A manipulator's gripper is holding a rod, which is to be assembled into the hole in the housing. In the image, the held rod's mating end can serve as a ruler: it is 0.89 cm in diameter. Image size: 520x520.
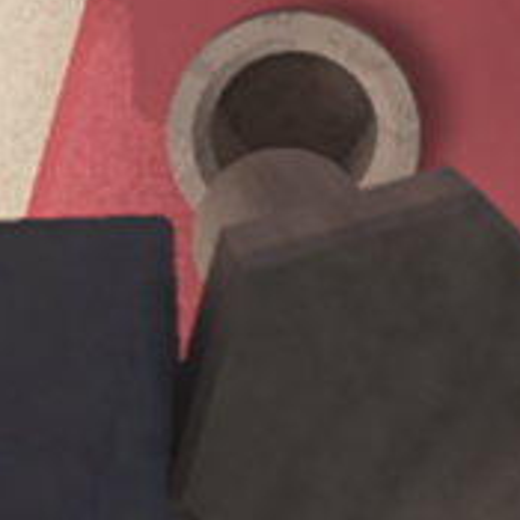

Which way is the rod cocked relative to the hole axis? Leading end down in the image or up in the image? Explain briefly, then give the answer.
Leading end at (281, 236)
30 mm back along its center line: (385, 393)
If it were straight, that would be at (255, 466)
The difference has a component of 66.9 px up in the image
At about 25.54 px/mm, that's 66.9 / 25.54 = 2.6 mm
Its rear end leans asin(2.6 / 30) = 5° that way, so its leading end points down in the image
=> down
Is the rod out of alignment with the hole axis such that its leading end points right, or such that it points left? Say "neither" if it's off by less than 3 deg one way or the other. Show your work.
Leading end at (281, 236)
30 mm back along its center line: (385, 393)
If it were straight, that would be at (255, 466)
The difference has a component of 130.4 px right
At about 26.83 px/mm, that's 130.4 / 26.83 = 4.9 mm
Its rear end leans asin(4.9 / 30) = 9° that way, so its leading end points left
=> left
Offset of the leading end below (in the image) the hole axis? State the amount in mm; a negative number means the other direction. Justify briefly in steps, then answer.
Leading end at (281, 236), hole at (293, 136)
Gap along the axis ≈ 16.5 mm
Pushed straight in, it lands at (291, 153)
Its miss has a component of 16.8 px down in the image
Scale that way ≈ 17.22 px/mm
Offset = 16.8 / 17.22 = 1.0 mm
=> 1.0
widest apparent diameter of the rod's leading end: 180 px
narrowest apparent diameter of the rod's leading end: 173 px
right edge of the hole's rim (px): (378, 136)
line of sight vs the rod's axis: 14 deg
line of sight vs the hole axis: 14 deg
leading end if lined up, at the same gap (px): (284, 217)
